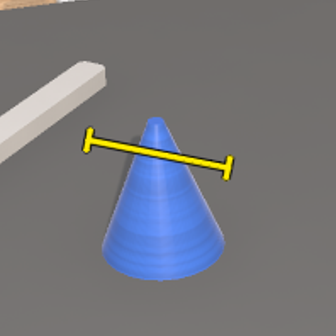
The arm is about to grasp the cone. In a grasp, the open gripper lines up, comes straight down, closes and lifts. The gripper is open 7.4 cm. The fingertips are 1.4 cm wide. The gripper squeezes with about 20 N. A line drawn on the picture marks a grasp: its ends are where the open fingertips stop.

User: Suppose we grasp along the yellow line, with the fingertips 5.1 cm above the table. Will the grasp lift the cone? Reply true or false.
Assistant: true
